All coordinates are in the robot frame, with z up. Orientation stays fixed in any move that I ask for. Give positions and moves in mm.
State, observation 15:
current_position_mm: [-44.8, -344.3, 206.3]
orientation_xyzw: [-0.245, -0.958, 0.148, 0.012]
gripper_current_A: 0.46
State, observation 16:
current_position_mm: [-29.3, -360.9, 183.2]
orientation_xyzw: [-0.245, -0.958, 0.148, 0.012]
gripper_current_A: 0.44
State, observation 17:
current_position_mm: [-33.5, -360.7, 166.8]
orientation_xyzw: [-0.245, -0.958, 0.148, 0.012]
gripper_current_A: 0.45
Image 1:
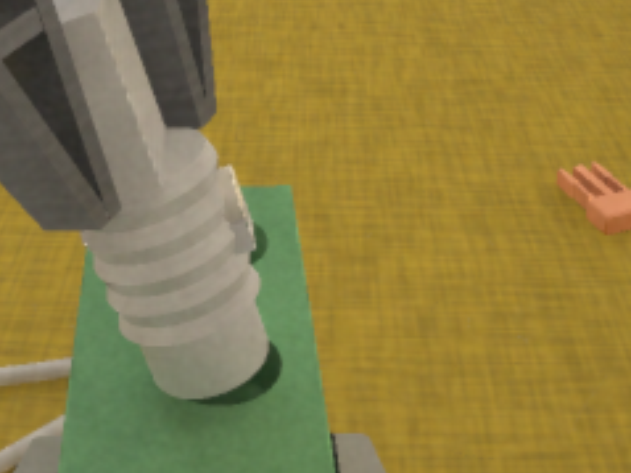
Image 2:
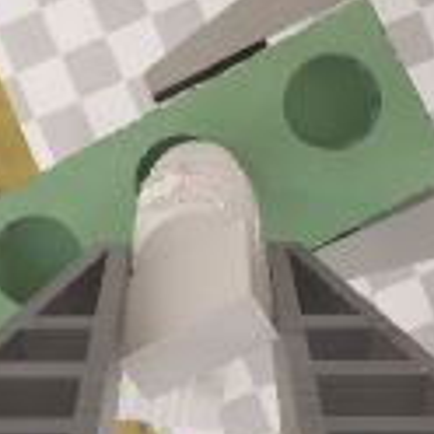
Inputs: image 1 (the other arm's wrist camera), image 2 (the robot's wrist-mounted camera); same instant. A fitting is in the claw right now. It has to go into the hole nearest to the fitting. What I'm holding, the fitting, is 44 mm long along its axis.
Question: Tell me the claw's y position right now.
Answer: -360.7 mm
